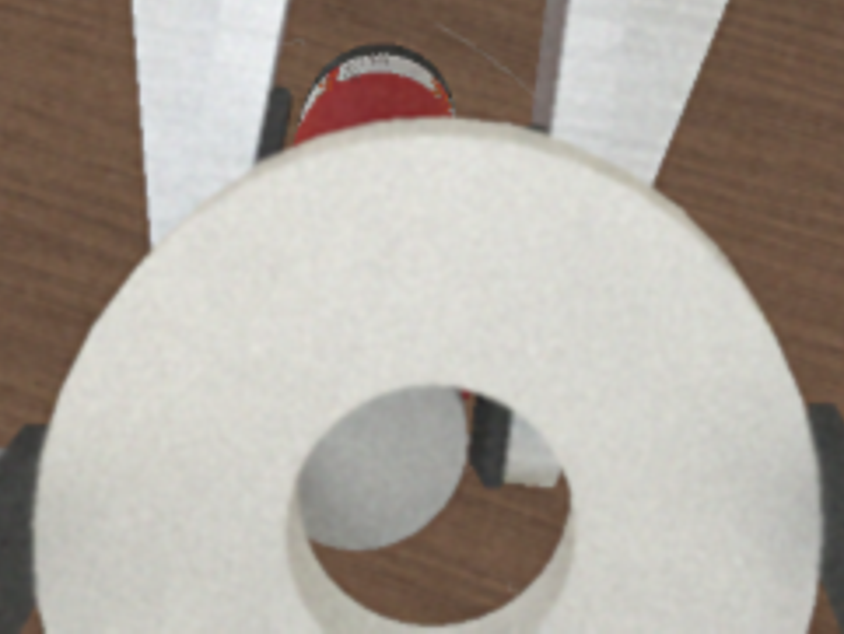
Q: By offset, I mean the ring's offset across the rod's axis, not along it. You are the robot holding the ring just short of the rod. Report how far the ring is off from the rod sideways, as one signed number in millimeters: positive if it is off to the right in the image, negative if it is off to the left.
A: +5.0 mm

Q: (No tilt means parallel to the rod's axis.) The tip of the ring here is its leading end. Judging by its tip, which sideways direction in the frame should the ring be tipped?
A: Left

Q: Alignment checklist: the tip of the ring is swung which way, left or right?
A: right

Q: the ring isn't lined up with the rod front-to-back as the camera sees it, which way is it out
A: back, away from the camera

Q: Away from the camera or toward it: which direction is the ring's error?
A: Away from the camera.
